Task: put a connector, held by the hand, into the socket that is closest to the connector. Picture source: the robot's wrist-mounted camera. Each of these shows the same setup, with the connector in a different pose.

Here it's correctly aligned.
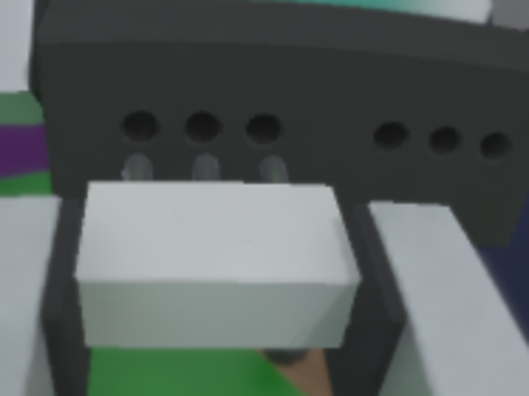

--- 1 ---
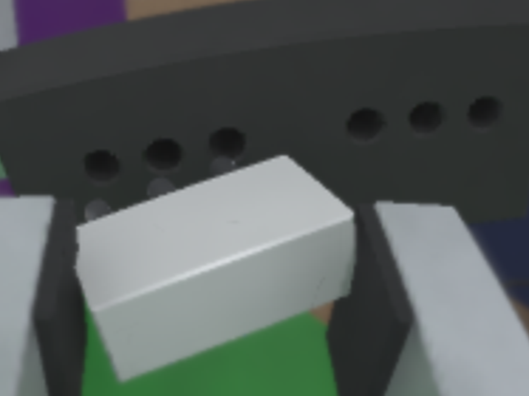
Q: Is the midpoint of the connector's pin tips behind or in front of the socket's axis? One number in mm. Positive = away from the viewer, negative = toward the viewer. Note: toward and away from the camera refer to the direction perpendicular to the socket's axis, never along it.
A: 2
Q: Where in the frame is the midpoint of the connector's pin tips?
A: [159, 189]

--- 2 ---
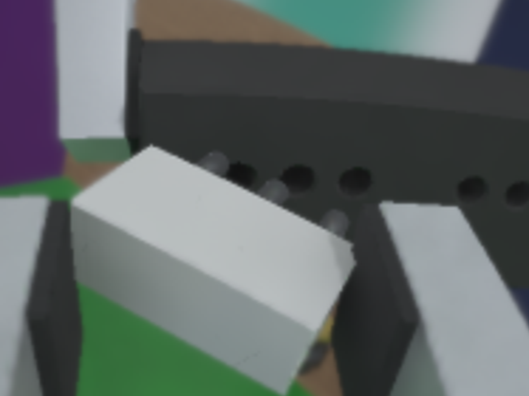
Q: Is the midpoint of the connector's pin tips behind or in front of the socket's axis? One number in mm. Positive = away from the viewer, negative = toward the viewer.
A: -5
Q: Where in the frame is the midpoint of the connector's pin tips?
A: [276, 191]

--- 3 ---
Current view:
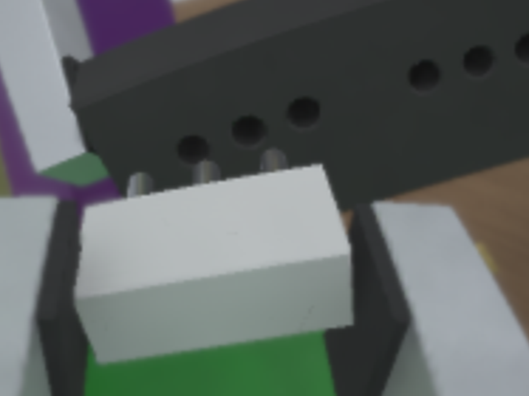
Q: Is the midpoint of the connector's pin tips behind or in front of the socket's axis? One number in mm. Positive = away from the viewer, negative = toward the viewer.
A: -2
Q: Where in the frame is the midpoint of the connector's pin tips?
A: [206, 171]

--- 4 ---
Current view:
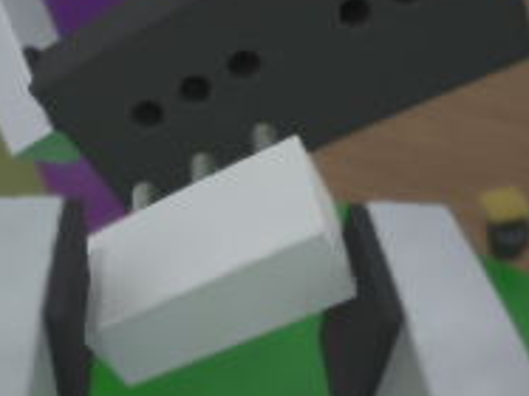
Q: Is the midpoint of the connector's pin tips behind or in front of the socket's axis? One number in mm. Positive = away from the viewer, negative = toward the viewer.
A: 0
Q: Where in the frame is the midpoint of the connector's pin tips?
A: [203, 164]

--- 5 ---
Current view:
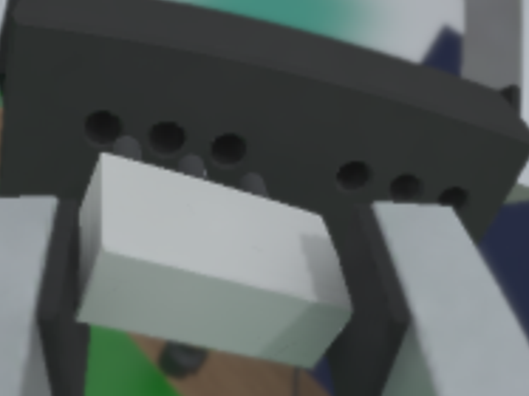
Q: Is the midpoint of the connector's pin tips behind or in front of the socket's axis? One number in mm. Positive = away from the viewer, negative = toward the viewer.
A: 1
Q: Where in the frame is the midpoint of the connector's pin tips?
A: [190, 165]

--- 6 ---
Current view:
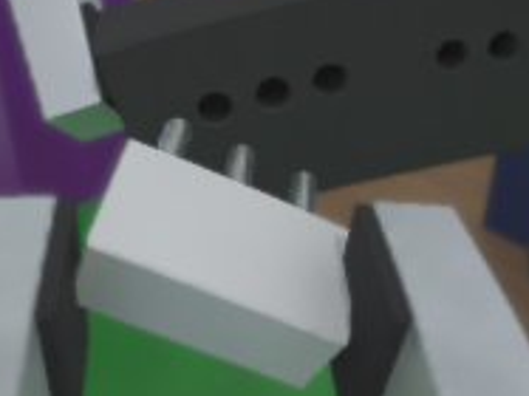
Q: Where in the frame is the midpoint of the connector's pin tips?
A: [242, 155]
